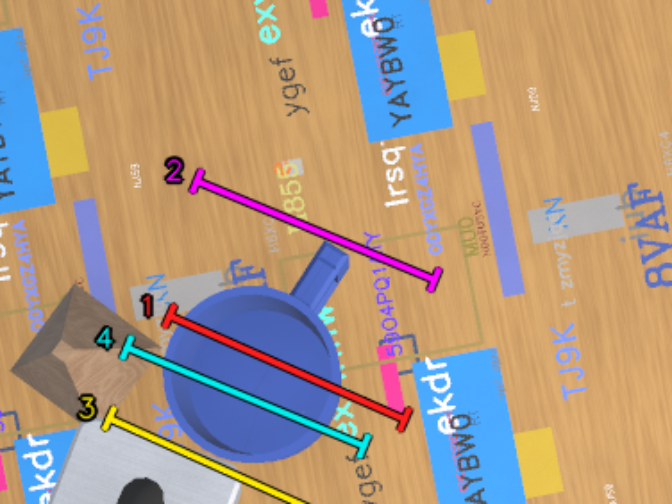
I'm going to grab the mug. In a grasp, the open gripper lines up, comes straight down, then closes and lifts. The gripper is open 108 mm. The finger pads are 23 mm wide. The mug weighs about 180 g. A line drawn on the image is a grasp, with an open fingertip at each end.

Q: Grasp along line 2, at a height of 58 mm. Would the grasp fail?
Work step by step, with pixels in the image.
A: Open fingertips: (196, 181) and (434, 279)
Way in: clear.
The fingers overlap it by 11 mm from their tips.
Width at the pads: 12 mm
Once gripped, the pads press on it head-on.
Weight: about 180 g
Center of mass: (265, 367), 54 mm horizontally from the middle of where it's gripped
The pads can hold that.
Answer: No
